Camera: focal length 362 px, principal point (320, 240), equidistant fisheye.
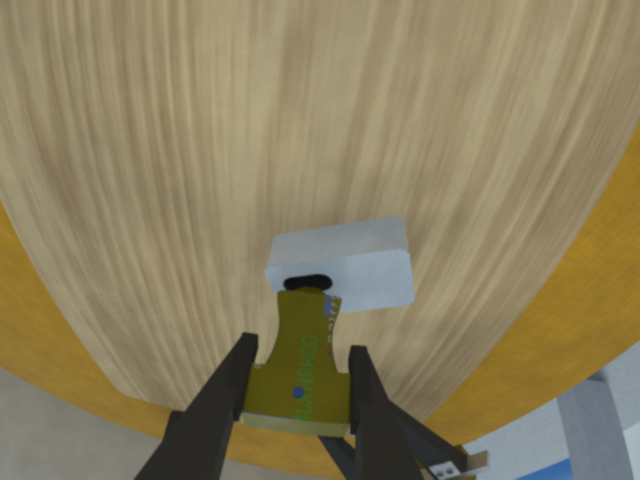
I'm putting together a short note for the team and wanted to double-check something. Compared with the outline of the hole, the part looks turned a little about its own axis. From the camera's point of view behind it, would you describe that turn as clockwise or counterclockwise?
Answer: Clockwise
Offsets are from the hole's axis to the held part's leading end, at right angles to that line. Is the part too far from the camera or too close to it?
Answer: Too far from the camera, by 3.1 mm.
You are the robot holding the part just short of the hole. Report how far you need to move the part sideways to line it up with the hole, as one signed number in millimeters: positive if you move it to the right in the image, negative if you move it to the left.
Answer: -1.6 mm
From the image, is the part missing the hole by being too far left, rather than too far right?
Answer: No
